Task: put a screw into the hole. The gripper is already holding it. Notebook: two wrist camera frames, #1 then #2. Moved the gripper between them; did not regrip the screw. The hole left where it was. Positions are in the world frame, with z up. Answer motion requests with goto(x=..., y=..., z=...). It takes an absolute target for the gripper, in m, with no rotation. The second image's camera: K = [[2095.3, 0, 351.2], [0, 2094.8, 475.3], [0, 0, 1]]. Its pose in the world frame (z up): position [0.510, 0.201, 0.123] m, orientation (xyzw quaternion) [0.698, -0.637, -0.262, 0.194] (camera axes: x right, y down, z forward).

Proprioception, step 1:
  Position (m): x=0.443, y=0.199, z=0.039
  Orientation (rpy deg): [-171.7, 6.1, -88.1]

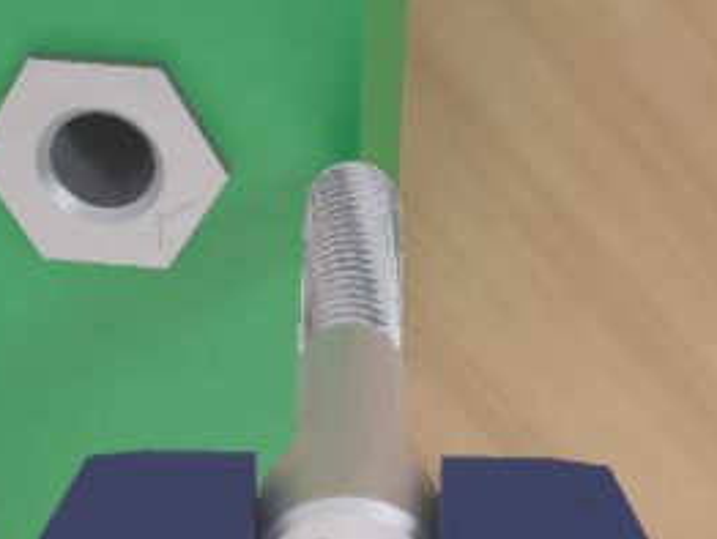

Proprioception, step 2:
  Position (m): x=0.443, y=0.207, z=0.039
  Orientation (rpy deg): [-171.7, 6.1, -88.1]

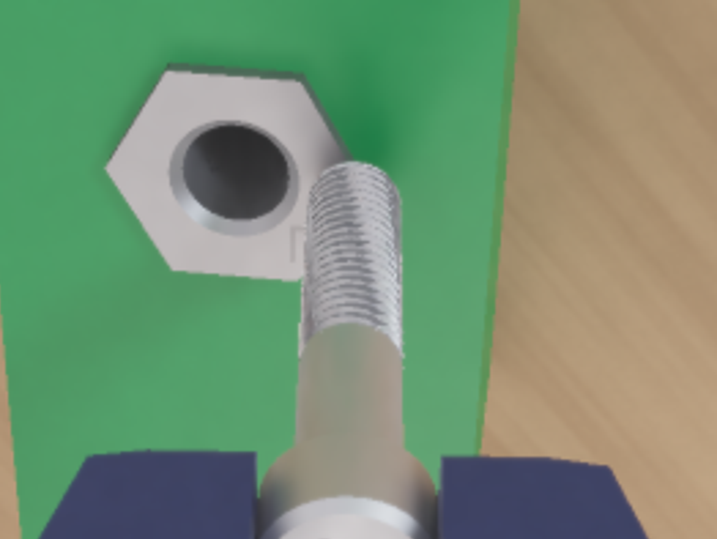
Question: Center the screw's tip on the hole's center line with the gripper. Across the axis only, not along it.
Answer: goto(x=0.443, y=0.215, z=0.039)

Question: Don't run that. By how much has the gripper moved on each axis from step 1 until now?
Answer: x=0.000, y=0.008, z=0.000
